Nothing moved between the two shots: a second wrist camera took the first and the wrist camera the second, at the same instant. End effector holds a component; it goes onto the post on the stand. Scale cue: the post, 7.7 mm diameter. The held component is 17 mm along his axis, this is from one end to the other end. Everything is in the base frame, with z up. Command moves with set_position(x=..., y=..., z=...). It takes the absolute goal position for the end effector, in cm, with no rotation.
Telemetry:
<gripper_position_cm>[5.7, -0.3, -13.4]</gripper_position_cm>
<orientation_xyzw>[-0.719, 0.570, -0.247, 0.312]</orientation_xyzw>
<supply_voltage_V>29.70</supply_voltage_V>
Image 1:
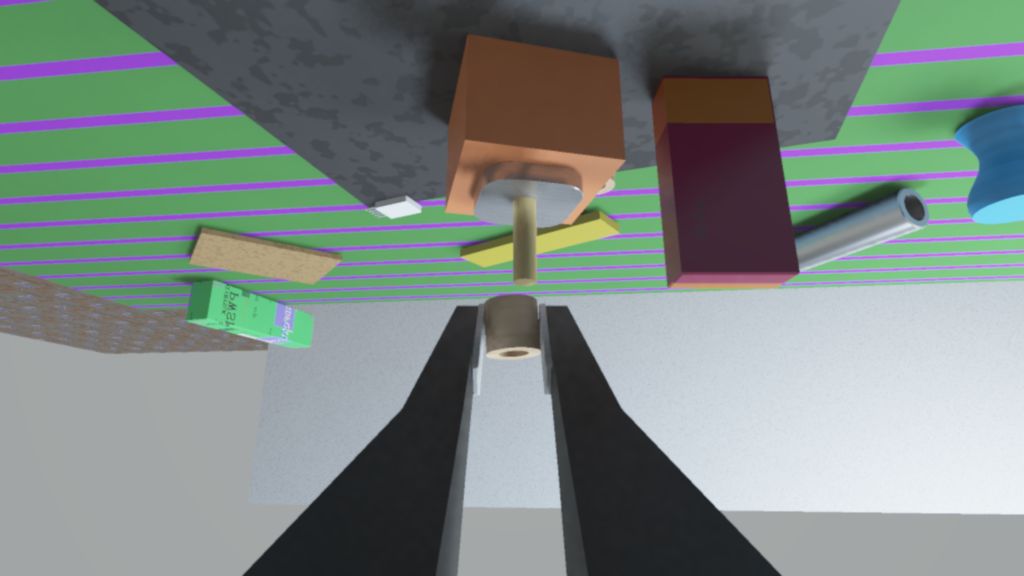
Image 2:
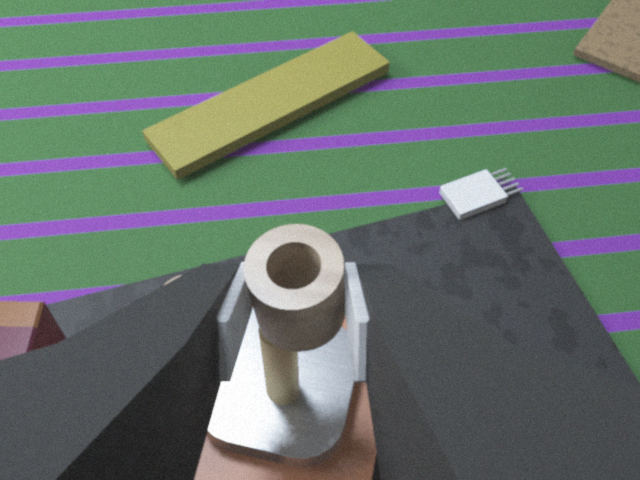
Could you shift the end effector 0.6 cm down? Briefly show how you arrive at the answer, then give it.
Now at [5.7, -0.3, -13.4]
Move by [0.0, 0.0, -0.6]
x: 5.7 + 0.0 = 5.7
y: -0.3 + 0.0 = -0.3
z: -13.4 - 0.6 = -14.0
=> set_position(x=5.7, y=-0.3, z=-14.0)
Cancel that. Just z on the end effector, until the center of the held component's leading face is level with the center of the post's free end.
set_position(x=5.7, y=-0.3, z=-14.0)
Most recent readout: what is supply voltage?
29.70 V
